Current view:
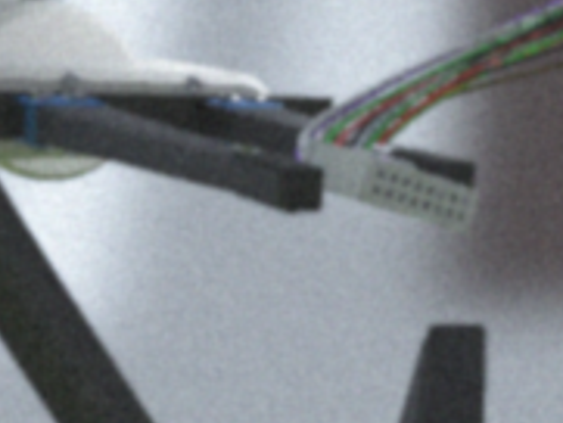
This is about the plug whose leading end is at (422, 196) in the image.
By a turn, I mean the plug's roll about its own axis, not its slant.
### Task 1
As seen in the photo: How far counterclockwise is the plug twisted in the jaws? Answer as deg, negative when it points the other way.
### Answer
-16.8
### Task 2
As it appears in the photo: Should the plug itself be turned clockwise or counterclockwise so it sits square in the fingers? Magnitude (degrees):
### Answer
Counterclockwise, 16.8°
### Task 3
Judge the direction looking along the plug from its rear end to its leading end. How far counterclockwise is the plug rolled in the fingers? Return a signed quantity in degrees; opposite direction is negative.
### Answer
+16.8
